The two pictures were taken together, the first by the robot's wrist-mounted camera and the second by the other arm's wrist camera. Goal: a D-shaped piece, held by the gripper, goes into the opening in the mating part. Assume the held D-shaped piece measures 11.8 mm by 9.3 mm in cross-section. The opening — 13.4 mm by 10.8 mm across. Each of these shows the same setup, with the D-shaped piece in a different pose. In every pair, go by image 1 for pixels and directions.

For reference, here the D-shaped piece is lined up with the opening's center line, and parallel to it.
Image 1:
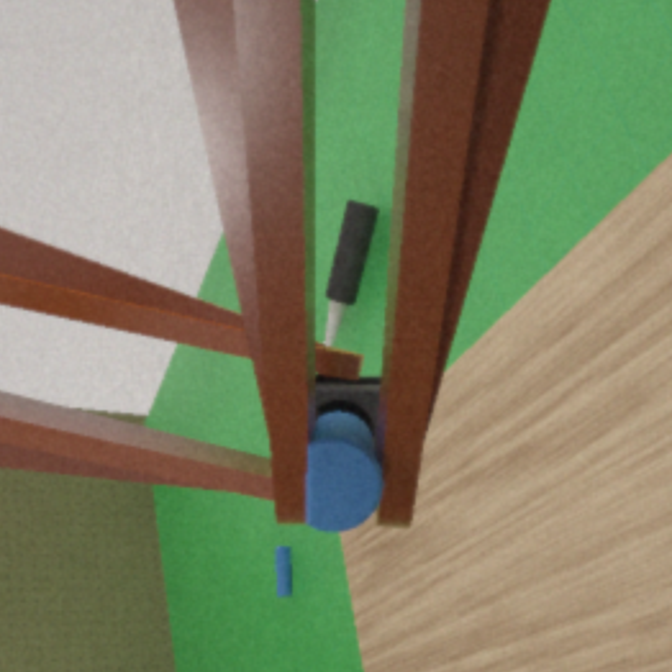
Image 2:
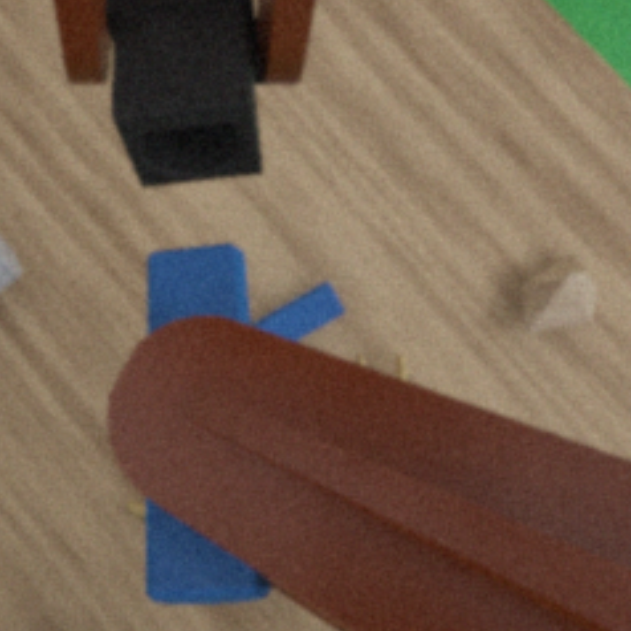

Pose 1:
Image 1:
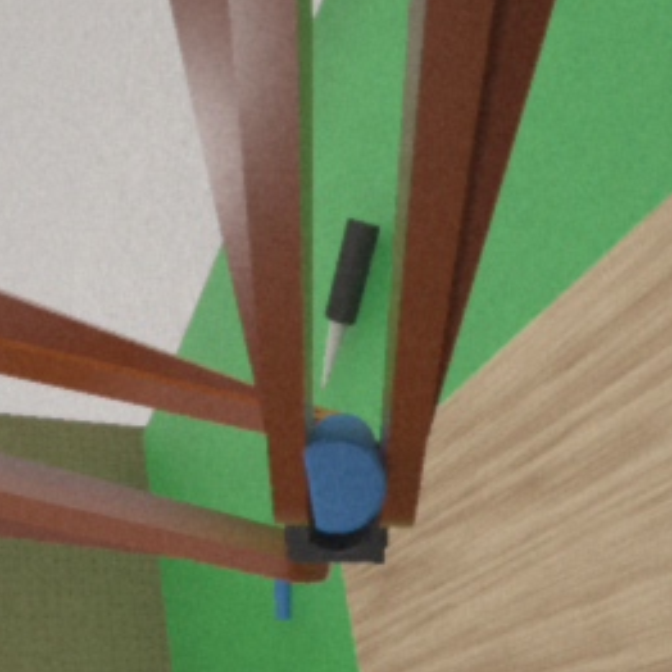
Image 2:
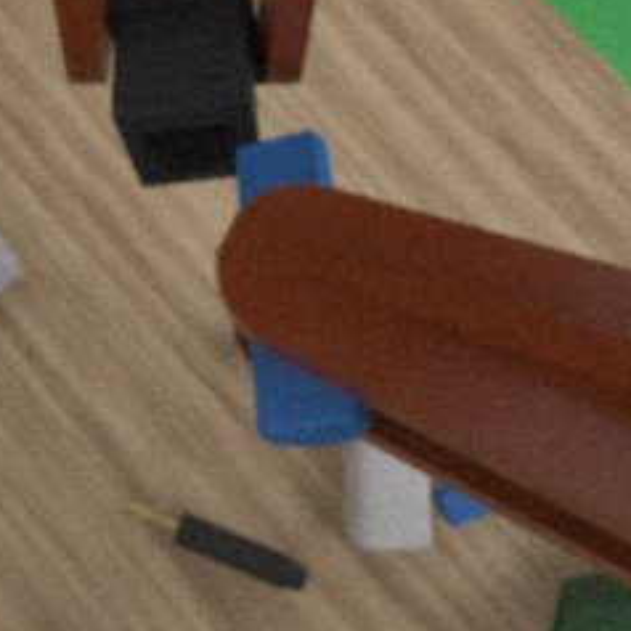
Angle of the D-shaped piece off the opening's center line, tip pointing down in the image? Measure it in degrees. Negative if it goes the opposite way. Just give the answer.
0.1

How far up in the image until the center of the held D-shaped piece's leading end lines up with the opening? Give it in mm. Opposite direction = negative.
-11.5

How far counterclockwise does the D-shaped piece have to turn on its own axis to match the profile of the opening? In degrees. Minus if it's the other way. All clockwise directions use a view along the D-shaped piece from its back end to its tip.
-10.8
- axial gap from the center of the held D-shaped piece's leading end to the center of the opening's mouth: 1.5 mm
